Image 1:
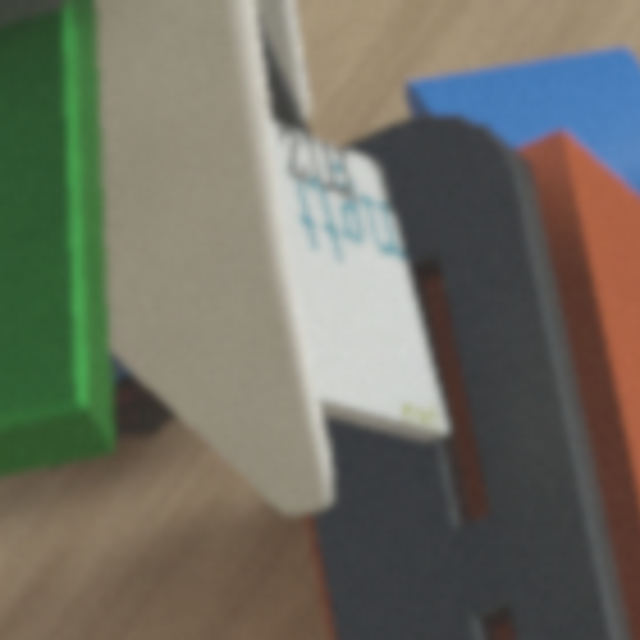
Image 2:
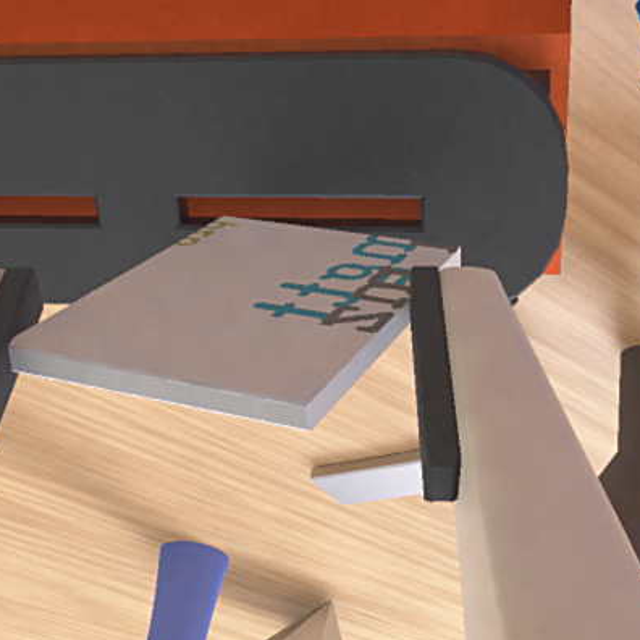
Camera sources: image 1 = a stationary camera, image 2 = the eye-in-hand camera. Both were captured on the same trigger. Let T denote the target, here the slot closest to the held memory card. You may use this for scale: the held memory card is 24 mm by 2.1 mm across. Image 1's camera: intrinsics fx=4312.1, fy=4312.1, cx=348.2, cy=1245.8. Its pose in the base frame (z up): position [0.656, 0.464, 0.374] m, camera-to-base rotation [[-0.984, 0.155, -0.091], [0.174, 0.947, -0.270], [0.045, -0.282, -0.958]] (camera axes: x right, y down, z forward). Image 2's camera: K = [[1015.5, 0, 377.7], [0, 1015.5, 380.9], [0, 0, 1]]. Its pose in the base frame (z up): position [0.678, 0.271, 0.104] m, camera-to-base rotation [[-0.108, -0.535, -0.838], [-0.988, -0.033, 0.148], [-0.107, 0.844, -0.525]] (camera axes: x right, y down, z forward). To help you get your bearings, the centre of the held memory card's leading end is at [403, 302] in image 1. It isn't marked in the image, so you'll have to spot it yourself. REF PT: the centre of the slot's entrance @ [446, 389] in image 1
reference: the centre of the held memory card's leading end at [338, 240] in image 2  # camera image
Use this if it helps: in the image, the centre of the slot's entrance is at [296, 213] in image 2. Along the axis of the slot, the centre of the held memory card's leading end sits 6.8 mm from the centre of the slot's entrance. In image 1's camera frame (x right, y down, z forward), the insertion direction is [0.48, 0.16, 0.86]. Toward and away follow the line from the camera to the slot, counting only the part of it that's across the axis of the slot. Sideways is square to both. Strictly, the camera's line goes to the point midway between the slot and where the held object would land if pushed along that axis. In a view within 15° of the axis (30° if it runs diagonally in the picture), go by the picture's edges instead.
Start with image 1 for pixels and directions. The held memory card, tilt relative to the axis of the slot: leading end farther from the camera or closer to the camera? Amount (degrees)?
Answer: Farther, 10.8 degrees
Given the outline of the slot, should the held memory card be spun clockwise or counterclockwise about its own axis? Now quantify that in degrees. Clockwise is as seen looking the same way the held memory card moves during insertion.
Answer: Counterclockwise, 2.3 degrees
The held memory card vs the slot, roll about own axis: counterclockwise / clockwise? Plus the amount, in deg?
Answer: Clockwise, 2.3 degrees
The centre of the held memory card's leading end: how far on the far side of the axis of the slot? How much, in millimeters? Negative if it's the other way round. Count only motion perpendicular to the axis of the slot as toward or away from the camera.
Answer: +4.0
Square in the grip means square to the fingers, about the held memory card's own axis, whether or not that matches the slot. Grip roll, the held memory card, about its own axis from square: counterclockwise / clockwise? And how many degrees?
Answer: Counterclockwise, 0.4 degrees
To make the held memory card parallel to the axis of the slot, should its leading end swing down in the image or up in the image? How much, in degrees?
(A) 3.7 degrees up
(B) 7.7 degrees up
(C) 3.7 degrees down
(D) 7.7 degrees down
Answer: D
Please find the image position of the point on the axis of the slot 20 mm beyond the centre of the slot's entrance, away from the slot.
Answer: [334, 309]
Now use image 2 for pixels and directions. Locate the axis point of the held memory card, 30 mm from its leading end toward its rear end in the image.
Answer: [163, 374]
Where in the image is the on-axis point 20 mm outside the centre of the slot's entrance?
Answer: [243, 282]
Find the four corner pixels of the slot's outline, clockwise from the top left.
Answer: [175, 197], [420, 199], [420, 228], [179, 226]
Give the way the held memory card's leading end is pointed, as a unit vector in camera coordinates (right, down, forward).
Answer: [0.37, -0.42, 0.83]
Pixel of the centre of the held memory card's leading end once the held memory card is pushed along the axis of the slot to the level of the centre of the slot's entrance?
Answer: [350, 219]
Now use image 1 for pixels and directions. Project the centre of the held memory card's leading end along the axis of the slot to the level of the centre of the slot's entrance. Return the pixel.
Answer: [440, 329]
